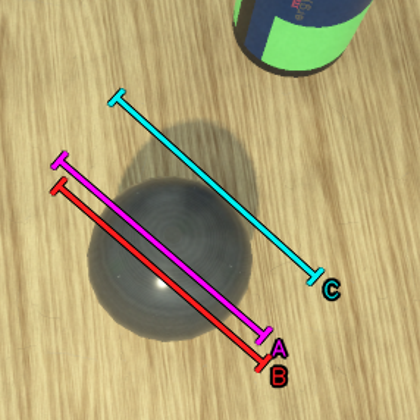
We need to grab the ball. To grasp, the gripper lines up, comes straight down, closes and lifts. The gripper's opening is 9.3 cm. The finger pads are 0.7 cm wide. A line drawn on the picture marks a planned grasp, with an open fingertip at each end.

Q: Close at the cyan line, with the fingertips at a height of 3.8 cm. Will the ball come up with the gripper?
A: No
